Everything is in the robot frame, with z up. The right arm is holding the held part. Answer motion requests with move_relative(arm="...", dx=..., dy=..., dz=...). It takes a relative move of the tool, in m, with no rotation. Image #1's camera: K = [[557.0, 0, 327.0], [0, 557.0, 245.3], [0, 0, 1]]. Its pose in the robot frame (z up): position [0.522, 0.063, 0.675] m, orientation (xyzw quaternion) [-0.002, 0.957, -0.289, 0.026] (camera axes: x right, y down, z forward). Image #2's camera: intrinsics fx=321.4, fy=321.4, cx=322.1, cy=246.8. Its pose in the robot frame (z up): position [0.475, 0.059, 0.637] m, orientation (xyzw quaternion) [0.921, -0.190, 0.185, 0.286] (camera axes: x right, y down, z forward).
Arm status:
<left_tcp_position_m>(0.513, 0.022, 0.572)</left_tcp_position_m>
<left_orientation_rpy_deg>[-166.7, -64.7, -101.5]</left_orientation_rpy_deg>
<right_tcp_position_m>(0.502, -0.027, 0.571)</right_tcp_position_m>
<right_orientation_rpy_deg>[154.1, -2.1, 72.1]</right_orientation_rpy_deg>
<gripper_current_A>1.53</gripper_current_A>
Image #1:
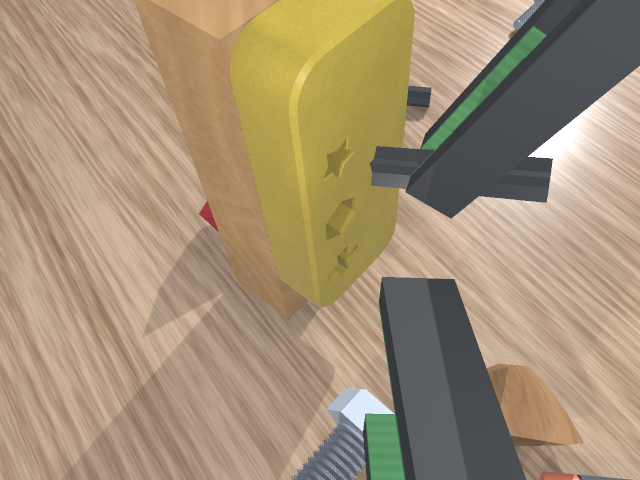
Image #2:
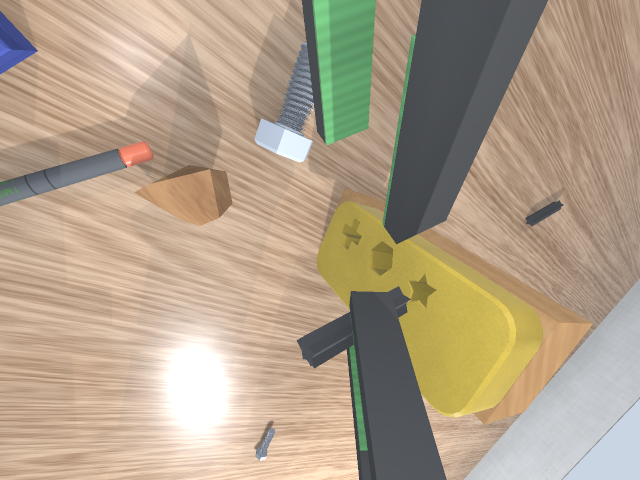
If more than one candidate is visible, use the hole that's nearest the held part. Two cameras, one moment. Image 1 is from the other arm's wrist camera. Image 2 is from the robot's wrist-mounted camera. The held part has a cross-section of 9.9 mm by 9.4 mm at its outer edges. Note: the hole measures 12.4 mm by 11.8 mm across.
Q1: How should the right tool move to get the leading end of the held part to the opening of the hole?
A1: move_relative(arm="right", dx=0.009, dy=-0.003, dz=-0.001)

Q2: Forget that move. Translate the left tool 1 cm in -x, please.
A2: move_relative(arm="left", dx=-0.010, dy=0.000, dz=0.000)
